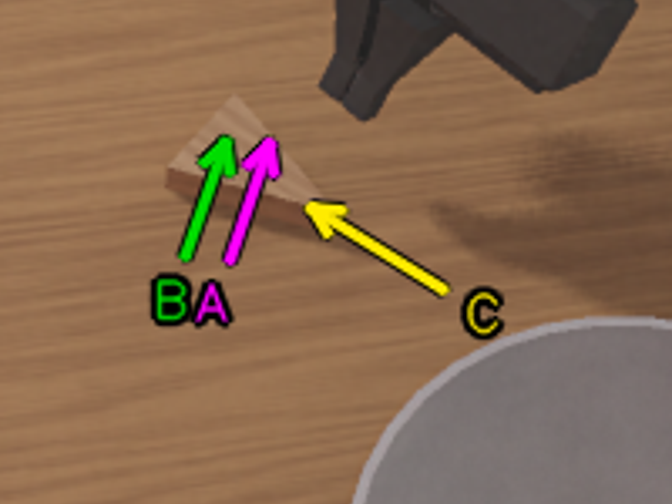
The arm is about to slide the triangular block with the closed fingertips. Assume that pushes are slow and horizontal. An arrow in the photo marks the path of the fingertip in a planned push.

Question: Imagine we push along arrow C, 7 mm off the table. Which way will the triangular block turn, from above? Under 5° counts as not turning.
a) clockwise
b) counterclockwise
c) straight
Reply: c
